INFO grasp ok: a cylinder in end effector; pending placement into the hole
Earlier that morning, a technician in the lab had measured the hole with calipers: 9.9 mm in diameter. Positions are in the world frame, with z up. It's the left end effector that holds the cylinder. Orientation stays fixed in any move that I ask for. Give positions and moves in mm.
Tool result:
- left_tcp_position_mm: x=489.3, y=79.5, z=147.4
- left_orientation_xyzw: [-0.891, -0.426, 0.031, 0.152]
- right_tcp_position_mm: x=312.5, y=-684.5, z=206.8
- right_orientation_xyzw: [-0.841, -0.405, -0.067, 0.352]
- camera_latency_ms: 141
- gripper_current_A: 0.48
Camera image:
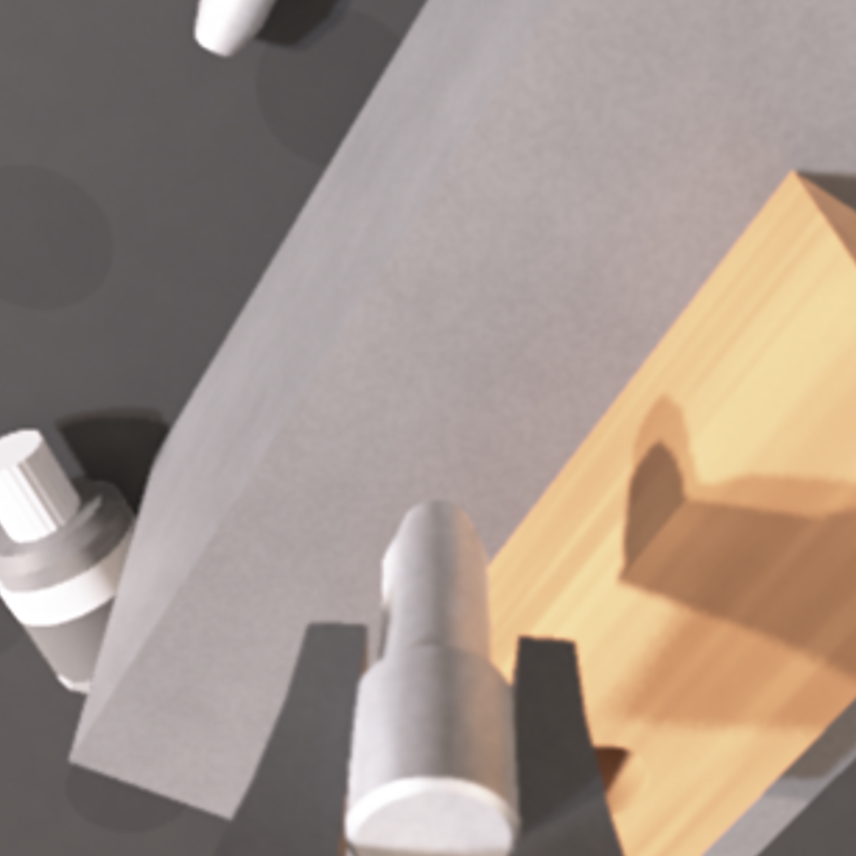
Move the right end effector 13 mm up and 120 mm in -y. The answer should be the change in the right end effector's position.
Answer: x=0.0, y=-120.0, z=13.0
